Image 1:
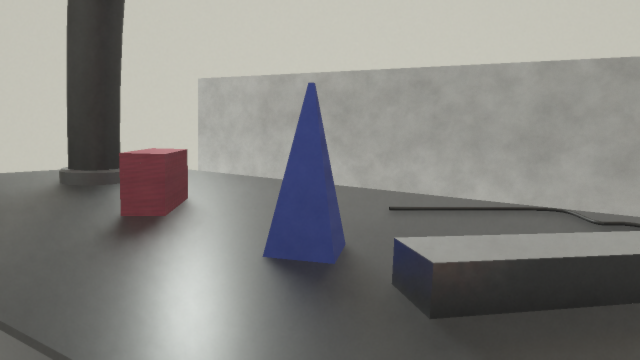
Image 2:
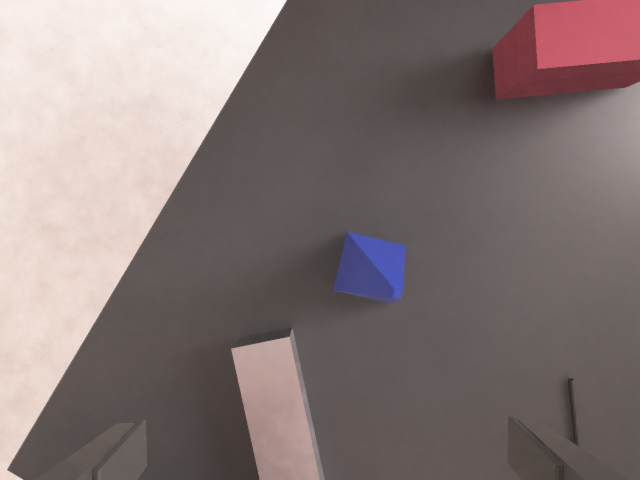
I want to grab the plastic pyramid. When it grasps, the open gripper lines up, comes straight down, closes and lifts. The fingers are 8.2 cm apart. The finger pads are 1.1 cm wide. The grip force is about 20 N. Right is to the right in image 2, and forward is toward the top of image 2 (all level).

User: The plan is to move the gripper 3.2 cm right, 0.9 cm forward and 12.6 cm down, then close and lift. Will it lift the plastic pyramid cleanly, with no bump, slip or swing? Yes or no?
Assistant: Yes

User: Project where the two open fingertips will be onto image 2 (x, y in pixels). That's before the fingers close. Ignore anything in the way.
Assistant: [308, 297] and [454, 296]

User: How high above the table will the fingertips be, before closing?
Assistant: 9.7 cm

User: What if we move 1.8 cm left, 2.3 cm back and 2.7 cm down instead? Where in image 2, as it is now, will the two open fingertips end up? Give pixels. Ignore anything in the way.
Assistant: [131, 465] and [402, 463]

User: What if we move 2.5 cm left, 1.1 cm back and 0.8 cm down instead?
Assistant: [64, 465] and [390, 462]

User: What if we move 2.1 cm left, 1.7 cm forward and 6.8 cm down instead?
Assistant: [172, 305] and [373, 302]
